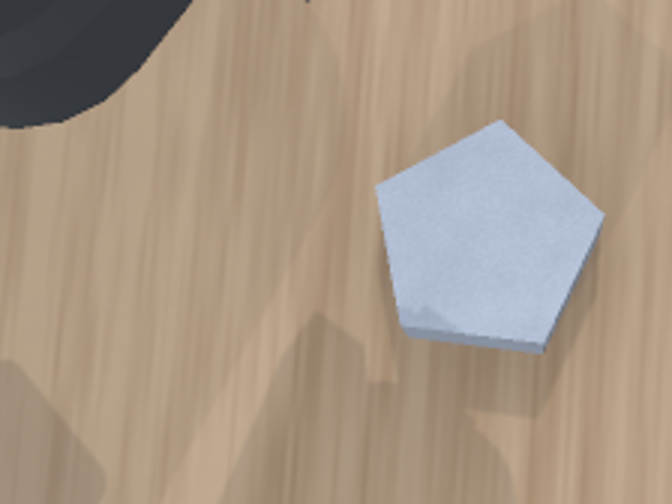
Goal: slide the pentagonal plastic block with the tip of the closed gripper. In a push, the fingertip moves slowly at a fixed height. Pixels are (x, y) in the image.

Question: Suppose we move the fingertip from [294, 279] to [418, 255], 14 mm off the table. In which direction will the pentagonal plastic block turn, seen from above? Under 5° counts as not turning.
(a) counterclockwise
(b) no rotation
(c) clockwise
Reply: b

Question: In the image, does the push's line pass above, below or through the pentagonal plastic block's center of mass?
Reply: Through it

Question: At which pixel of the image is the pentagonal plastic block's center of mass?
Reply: [486, 245]

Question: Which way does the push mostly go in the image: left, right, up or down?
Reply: right
